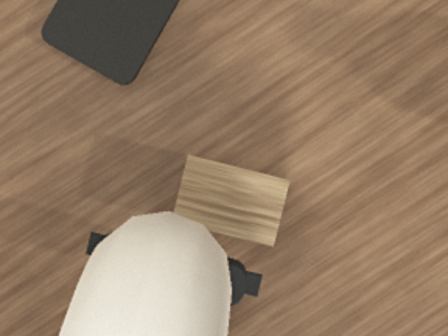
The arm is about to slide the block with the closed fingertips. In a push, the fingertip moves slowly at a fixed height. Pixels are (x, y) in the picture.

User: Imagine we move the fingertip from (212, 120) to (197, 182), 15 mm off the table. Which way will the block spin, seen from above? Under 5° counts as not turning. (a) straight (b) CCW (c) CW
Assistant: b
